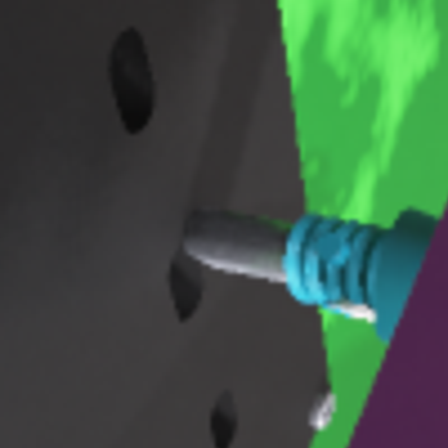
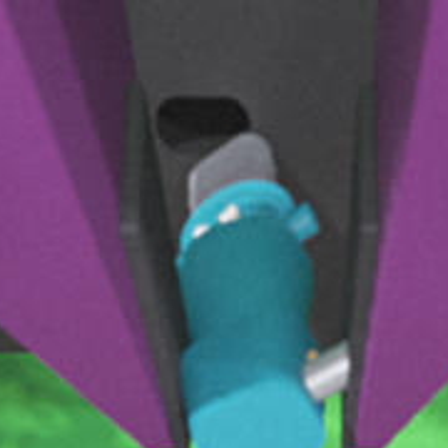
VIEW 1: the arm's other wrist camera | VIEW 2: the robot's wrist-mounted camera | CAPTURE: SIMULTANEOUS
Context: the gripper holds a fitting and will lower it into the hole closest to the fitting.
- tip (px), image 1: (206, 237)
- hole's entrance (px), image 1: (186, 281)
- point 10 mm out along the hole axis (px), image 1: (266, 303)
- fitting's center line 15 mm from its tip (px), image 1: (324, 260)
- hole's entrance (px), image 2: (203, 125)
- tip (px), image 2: (230, 171)
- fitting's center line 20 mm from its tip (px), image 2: (241, 267)
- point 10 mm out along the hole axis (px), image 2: (198, 171)
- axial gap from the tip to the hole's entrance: 1 mm
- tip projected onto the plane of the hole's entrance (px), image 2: (231, 168)
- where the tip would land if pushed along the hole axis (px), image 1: (201, 235)
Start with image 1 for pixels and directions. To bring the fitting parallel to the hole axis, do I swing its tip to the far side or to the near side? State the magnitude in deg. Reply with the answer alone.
4.6° to the near side
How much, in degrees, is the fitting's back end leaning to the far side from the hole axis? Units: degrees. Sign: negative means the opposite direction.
-4.6
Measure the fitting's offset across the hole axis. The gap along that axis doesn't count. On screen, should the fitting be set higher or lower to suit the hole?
lower
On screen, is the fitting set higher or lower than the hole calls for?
higher
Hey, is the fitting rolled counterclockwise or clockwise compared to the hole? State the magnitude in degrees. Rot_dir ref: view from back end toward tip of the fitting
29.3° counterclockwise
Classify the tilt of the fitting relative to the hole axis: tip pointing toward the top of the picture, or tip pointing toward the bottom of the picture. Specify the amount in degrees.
3.2° down
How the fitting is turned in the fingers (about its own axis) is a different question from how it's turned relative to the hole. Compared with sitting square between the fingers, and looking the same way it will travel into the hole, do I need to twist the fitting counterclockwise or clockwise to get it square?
clockwise
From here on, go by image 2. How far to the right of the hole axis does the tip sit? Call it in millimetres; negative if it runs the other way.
4
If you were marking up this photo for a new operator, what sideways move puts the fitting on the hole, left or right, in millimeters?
Left, 4 mm
